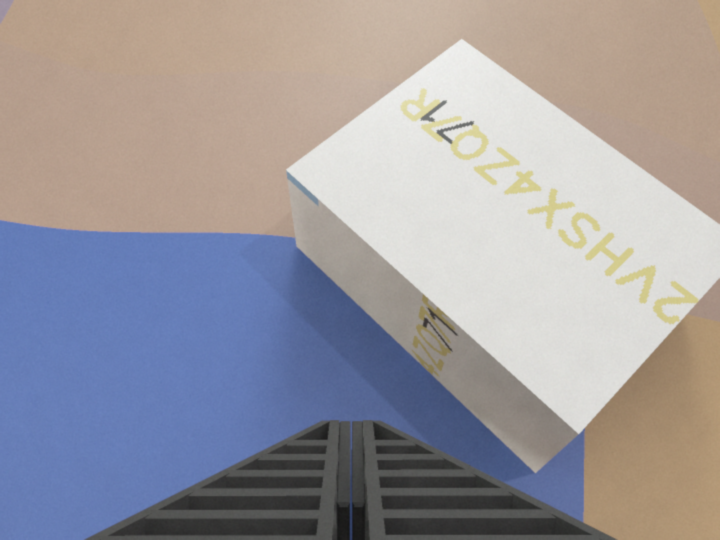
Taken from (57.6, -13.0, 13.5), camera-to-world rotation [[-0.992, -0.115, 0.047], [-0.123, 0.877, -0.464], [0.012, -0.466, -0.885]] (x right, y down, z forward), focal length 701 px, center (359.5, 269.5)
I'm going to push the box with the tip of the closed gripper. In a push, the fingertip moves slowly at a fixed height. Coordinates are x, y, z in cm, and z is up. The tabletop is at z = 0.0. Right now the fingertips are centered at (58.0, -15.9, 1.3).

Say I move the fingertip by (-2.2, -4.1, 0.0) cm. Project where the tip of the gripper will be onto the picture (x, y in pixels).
(484, 260)

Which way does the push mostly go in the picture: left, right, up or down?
up

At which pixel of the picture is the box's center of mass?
(496, 245)

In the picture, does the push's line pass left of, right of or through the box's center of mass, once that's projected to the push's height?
Through it

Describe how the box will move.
It slides along with almost no turn.
